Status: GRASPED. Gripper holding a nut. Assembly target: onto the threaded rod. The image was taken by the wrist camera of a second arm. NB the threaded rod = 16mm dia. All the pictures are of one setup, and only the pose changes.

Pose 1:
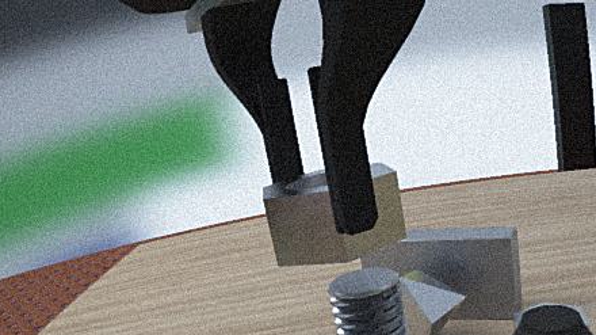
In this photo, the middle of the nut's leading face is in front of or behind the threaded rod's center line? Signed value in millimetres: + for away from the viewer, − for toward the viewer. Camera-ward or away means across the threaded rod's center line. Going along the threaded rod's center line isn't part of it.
-1.1

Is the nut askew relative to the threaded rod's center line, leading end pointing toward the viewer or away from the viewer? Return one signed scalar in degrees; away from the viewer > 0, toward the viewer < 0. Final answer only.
0

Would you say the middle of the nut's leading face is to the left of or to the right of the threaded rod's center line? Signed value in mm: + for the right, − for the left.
-3.5

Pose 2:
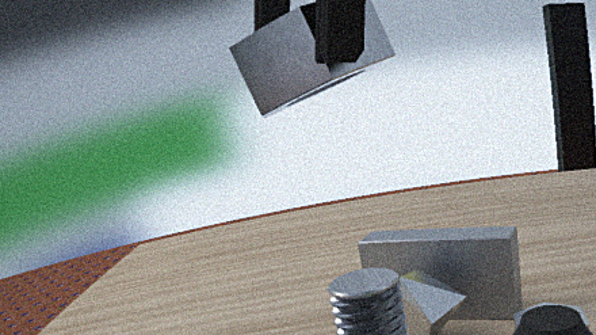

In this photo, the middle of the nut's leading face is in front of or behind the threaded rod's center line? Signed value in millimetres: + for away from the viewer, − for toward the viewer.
-5.4

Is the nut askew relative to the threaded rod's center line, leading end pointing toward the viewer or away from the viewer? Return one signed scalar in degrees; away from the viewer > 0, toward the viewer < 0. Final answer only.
-3

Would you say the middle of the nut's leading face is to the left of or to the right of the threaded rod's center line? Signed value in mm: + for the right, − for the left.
-0.5
